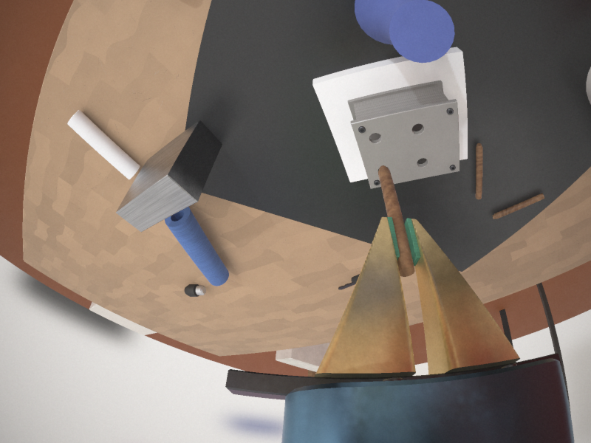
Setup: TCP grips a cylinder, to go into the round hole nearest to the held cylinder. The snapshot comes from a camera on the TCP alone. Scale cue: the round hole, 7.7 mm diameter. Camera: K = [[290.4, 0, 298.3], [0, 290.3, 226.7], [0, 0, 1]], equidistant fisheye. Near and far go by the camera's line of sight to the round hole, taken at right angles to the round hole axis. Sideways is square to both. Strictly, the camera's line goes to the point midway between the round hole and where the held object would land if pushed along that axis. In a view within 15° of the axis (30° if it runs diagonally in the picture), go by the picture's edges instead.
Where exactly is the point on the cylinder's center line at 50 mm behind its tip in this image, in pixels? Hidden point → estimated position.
(400, 240)
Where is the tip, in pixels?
(383, 168)
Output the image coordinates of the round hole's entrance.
(375, 138)
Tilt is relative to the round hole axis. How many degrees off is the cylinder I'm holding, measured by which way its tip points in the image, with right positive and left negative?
-1.8°
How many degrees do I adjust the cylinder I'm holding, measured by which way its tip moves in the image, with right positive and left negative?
1.8°
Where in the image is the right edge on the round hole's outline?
(381, 137)
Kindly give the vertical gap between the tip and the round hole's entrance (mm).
31 mm
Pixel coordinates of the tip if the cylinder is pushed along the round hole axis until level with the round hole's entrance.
(375, 136)
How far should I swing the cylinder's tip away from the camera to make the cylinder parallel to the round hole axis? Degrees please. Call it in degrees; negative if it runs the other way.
-3.5
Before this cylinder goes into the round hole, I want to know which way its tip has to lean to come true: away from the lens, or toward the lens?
Toward the lens
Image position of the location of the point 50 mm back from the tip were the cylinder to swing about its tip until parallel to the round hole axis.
(397, 245)
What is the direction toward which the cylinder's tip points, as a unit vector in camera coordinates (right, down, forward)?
[0.06, -0.74, 0.68]
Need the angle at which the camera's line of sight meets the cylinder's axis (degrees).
37.2°
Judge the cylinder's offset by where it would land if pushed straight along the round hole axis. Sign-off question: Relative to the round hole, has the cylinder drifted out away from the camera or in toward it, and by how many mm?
In toward the camera, 1 mm
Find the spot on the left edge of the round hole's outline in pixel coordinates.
(369, 139)
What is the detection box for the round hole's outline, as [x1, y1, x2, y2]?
[369, 133, 381, 143]
